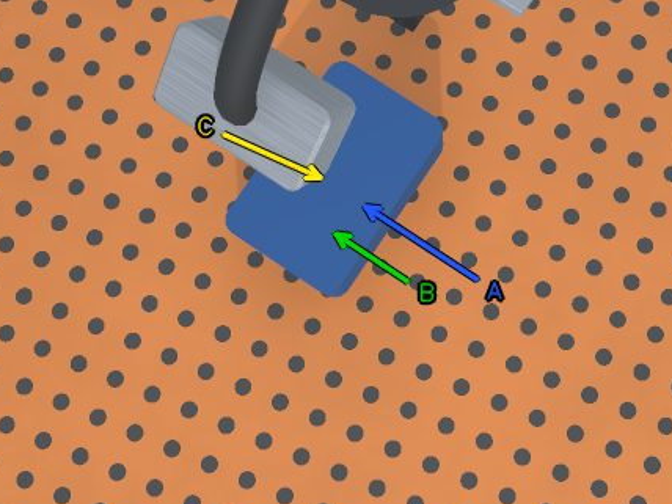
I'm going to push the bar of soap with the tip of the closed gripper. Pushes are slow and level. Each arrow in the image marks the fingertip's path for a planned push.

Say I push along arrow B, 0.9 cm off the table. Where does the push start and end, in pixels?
From (407, 281) to (336, 234)

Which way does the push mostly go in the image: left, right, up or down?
left

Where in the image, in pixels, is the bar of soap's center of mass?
(338, 180)

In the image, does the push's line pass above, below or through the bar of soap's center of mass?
Below it

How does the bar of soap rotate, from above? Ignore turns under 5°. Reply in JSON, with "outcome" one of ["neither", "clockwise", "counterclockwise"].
{"outcome": "clockwise"}
